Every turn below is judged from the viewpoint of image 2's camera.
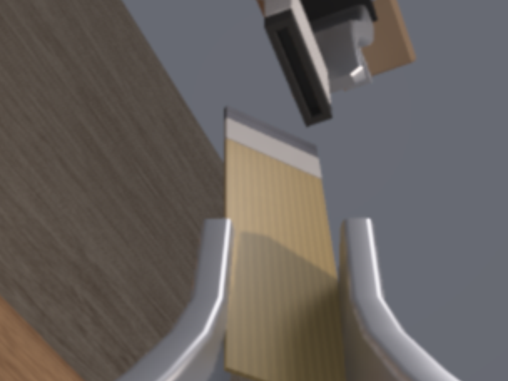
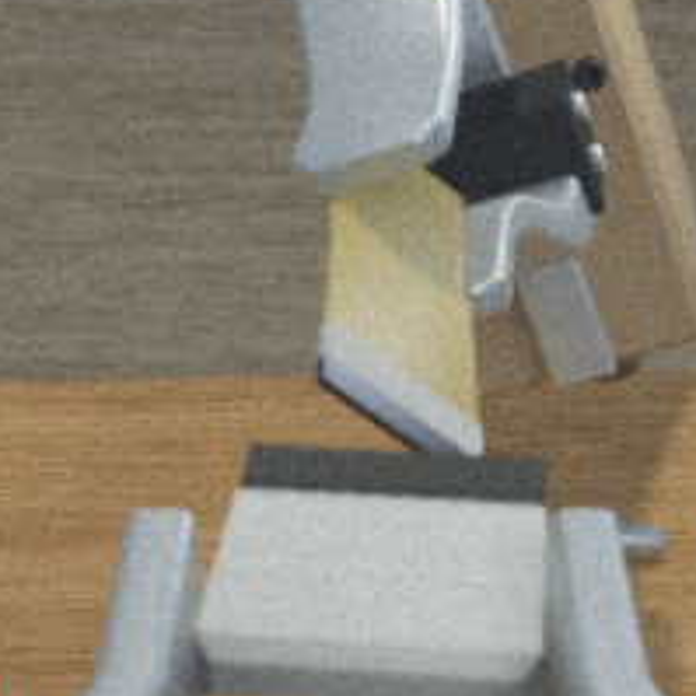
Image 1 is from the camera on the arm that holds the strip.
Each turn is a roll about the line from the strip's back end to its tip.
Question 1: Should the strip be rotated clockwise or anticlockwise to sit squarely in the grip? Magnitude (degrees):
Clockwise, 29.7 degrees
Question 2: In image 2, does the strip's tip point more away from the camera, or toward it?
Toward
